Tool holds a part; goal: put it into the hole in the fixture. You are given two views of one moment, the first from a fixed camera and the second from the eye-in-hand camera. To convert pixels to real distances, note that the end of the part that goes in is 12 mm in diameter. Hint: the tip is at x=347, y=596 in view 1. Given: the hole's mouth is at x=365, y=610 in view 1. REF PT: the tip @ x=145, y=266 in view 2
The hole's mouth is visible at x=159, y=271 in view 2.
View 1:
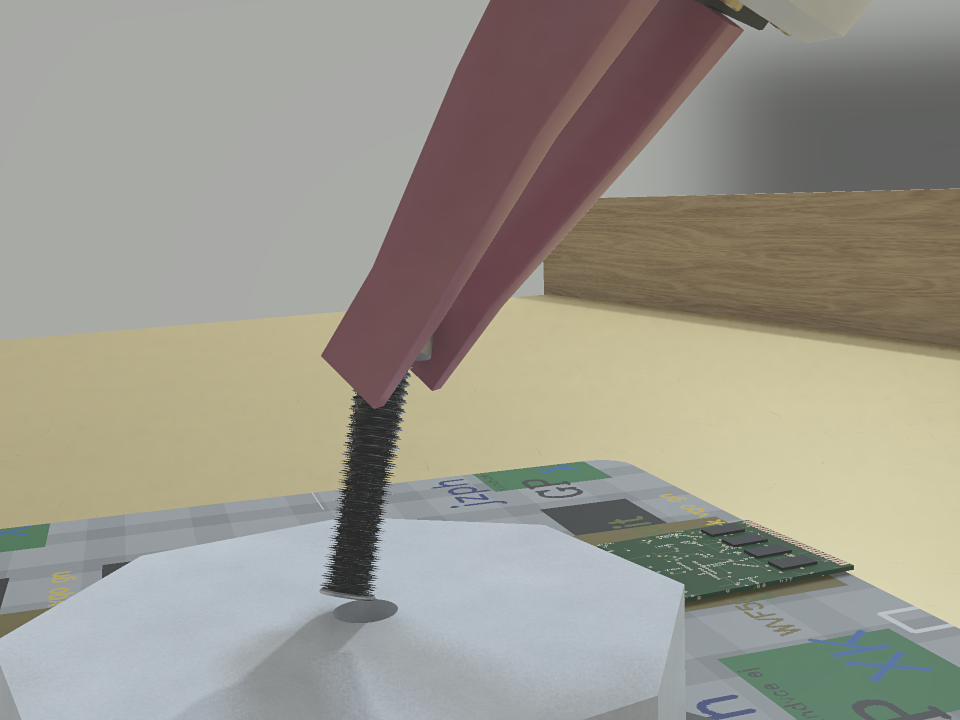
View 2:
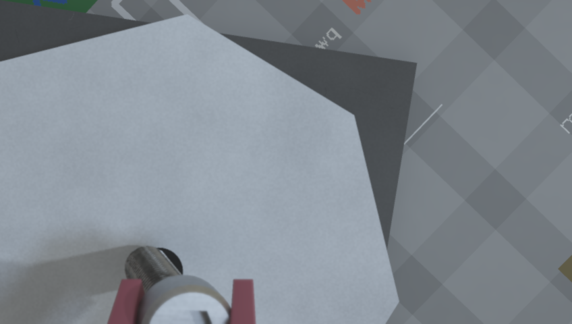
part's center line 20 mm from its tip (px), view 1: x=363, y=498
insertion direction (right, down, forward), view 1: [0.04, 0.99, 0.15]
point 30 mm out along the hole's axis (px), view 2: x=133, y=298
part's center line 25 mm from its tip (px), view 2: x=160, y=288
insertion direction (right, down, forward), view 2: [0.01, -0.05, 1.00]
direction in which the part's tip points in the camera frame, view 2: [-0.34, -0.07, 0.94]
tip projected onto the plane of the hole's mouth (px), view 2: x=148, y=263
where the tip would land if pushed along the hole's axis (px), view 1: x=348, y=614
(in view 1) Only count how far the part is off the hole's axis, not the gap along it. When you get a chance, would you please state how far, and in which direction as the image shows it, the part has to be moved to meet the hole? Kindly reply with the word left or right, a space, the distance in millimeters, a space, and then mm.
right 3.5 mm
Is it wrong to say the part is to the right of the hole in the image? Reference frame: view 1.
Yes
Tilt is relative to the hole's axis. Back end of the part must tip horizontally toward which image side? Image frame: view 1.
Left
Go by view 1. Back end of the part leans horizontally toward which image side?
Right
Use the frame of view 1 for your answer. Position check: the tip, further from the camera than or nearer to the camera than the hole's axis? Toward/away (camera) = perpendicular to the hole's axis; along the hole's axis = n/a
nearer
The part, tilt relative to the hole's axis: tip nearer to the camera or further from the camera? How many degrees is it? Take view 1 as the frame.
16.3° nearer
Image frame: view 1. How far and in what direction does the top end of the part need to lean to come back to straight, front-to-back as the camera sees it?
16.3° toward the camera
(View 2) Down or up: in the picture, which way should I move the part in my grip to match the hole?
down
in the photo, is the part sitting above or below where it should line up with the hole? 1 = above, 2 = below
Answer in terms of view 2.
1
